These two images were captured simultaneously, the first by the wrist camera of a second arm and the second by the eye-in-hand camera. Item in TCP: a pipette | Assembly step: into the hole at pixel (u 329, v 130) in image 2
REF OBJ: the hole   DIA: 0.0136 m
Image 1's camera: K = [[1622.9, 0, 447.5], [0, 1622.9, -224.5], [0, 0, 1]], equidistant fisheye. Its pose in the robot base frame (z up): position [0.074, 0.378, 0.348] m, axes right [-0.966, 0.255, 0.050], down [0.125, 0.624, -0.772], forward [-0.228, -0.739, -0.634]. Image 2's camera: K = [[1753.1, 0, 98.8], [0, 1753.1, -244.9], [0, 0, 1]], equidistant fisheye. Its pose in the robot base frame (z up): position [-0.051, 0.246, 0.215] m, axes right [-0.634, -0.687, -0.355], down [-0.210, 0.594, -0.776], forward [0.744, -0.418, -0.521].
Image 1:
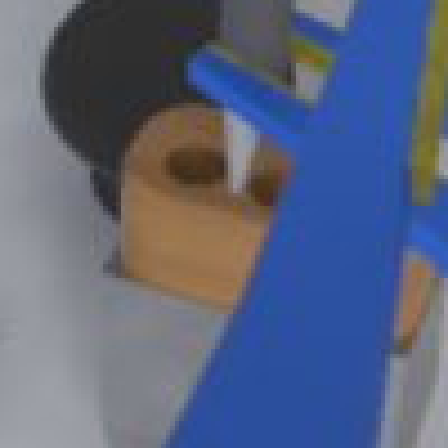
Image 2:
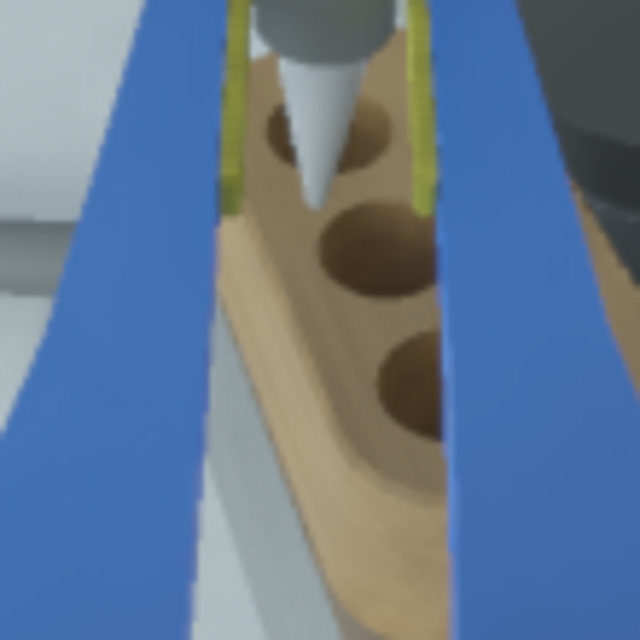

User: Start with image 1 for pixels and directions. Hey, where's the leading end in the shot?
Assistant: x=235, y=190
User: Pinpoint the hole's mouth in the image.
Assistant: x=197, y=165
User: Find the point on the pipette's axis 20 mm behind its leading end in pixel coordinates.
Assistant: x=245, y=109
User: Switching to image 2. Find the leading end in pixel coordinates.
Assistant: x=316, y=201
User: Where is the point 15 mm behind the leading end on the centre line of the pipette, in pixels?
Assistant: x=321, y=93
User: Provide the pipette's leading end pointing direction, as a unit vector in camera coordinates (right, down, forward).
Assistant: [0.05, 0.85, 0.53]
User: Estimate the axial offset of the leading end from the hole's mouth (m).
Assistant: 0.000
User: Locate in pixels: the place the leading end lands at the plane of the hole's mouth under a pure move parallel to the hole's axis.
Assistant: x=316, y=202
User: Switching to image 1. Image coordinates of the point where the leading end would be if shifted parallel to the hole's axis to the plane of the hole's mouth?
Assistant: x=235, y=191
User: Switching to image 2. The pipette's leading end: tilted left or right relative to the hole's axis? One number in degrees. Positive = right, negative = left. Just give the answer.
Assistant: -2
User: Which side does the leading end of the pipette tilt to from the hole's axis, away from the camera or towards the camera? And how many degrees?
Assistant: 1° away
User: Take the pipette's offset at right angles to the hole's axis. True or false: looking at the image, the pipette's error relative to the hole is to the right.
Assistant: False
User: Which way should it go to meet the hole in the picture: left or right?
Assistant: Right
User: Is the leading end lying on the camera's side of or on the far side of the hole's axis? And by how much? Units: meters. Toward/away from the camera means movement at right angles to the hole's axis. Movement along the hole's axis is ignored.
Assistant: 0.011 m to the camera's side
